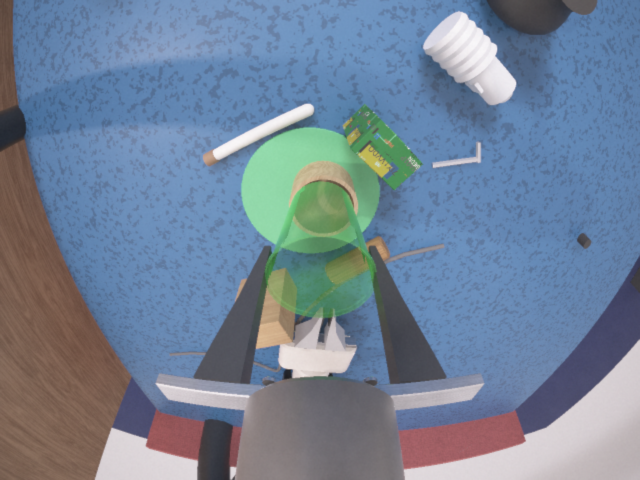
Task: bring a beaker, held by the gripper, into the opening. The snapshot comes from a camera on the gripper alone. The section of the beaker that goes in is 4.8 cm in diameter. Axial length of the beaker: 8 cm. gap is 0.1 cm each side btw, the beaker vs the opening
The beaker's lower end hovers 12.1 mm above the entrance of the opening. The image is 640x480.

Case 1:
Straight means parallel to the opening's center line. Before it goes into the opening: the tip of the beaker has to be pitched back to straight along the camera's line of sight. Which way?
Away from the lens

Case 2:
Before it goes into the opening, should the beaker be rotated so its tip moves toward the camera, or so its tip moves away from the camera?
It should be rotated so its tip moves away from the camera.
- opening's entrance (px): (323, 207)
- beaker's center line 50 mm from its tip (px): (321, 249)
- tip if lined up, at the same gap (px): (323, 214)
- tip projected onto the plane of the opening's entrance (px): (321, 202)
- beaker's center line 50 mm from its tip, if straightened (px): (321, 246)
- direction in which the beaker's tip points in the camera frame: [0.01, -0.58, 0.81]

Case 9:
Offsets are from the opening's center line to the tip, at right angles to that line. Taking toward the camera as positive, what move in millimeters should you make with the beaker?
-5 mm
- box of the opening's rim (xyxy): [293, 179, 353, 233]
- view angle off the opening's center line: 28°
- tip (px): (321, 209)

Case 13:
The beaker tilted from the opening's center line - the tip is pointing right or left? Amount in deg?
right, 1°

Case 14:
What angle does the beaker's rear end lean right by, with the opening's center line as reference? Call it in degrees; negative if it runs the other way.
-1
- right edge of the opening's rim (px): (353, 207)
